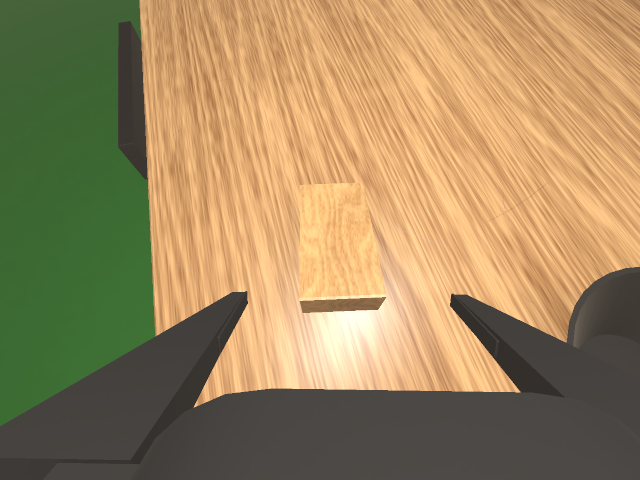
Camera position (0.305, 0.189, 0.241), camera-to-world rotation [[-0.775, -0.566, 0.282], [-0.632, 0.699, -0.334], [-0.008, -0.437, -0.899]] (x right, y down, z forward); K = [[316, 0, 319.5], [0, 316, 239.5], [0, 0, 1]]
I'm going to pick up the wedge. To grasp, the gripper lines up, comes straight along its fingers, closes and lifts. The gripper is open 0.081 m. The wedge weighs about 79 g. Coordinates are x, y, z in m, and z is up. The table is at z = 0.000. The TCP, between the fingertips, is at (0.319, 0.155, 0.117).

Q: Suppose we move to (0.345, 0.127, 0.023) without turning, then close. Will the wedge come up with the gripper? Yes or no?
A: Yes

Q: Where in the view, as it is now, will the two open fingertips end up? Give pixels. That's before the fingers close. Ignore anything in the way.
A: (277, 281) and (389, 282)
